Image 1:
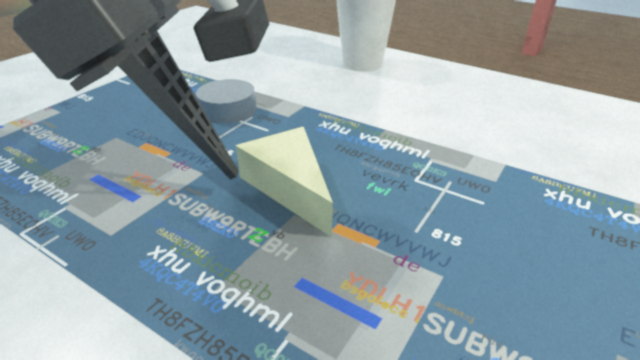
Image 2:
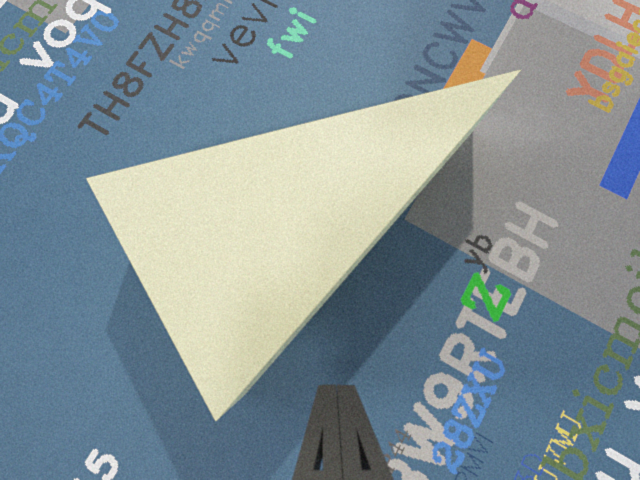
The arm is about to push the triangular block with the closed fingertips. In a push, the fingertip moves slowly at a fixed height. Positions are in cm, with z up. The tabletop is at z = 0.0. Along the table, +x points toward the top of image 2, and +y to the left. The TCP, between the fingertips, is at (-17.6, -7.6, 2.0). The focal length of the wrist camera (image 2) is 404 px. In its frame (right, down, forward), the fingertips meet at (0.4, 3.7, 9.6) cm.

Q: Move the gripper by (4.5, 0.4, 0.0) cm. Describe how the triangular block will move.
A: It slides, and turns counterclockwise by about 10° (seen from above).

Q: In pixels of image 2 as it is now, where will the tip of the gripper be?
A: (317, 212)

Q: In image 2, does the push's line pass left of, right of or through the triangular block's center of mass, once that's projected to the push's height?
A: Right of it

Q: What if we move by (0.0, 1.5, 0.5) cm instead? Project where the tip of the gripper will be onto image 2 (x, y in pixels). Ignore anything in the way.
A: (269, 399)

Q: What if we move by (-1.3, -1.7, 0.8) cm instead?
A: (417, 468)

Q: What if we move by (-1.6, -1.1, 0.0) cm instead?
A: (384, 469)

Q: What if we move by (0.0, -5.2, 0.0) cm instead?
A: (555, 396)
